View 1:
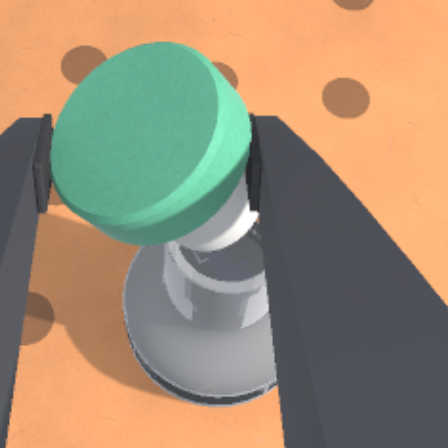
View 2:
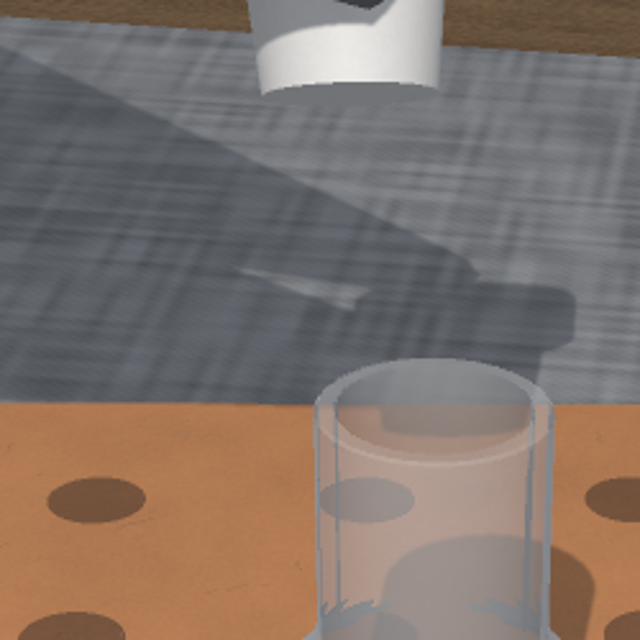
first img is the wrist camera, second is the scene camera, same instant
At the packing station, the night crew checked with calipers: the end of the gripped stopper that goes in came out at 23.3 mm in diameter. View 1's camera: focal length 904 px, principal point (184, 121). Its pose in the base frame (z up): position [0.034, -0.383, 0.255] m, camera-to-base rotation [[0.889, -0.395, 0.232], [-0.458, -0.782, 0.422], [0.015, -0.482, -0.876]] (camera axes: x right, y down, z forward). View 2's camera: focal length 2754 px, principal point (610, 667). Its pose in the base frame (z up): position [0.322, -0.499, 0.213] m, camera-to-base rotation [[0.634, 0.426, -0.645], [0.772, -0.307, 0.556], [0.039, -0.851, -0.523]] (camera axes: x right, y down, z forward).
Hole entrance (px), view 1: (229, 230)
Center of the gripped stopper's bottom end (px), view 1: (212, 199)
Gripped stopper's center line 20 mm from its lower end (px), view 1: (161, 153)
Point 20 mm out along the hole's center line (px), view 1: (234, 194)
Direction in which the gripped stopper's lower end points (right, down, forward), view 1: [0.45, 0.45, 0.77]
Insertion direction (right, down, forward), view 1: [-0.01, 0.48, 0.88]
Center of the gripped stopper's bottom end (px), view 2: (350, 94)
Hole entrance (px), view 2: (434, 408)
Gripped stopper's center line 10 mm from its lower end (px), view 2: (346, 6)
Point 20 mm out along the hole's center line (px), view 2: (435, 254)
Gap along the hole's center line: 37.9 mm
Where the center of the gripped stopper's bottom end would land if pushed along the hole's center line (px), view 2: (353, 392)
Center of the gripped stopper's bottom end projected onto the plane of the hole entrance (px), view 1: (205, 268)
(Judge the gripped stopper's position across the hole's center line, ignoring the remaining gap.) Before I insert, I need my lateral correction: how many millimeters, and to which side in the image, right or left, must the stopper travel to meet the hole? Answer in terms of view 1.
4.1 mm, right
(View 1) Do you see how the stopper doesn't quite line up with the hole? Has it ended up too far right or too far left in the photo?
It's ended up too far left.
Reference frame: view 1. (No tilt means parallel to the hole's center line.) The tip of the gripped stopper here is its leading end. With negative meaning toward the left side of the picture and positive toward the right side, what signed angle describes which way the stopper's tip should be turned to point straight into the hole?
-28°
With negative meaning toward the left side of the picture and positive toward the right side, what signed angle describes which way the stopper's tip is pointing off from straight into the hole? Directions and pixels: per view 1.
+28°
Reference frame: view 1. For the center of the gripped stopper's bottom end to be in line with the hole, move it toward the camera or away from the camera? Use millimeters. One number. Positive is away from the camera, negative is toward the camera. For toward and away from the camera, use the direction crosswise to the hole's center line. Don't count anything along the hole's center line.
9.7
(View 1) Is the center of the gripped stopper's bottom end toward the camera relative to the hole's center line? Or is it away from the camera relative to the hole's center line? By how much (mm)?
9.7 mm toward
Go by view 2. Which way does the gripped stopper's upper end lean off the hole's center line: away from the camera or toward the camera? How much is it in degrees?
28° away
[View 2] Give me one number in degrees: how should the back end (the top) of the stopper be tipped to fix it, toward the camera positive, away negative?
+28°
